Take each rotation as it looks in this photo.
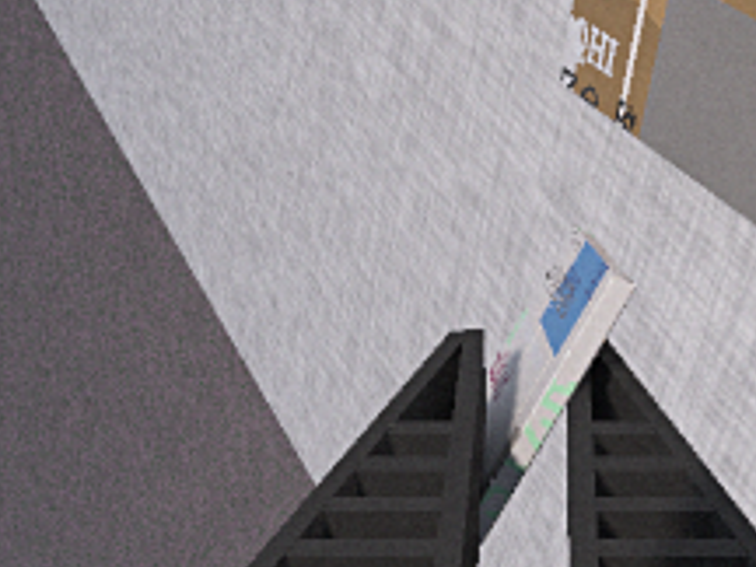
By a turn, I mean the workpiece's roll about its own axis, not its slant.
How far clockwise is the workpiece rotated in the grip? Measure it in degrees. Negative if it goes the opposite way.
31
